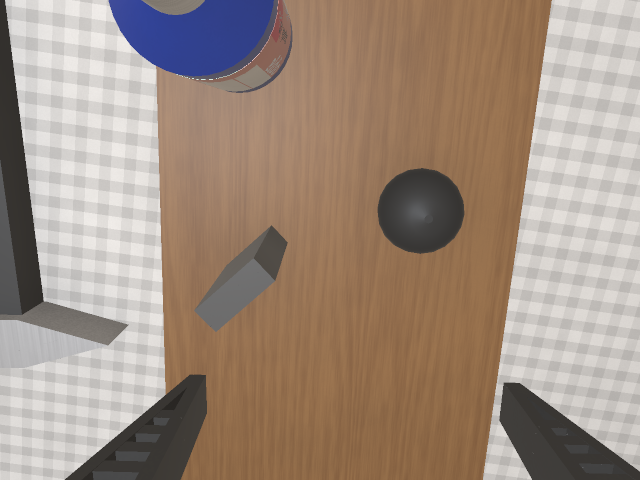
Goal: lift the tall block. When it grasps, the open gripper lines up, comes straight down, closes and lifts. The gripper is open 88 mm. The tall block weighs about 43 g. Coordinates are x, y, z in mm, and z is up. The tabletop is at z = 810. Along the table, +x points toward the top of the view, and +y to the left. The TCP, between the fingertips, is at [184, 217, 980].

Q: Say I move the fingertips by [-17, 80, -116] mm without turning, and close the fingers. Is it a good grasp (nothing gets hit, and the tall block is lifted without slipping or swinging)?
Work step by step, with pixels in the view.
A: Open fingertips: [112, 306] and [274, 310]
Their height above the table: 55 mm
Way in: clear.
The fingers overlap it by 24 mm from their tips.
They only catch its edge, so the first finger pushes it aside.
Answer: No.

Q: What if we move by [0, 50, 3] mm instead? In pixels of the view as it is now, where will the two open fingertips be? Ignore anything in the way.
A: [35, 399] and [335, 406]

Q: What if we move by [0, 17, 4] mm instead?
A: [144, 400] and [446, 408]

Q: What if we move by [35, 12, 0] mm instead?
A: [156, 280] and [467, 288]

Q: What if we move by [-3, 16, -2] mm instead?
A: [158, 397] and [446, 404]

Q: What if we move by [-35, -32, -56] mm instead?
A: [317, 398] and [524, 404]
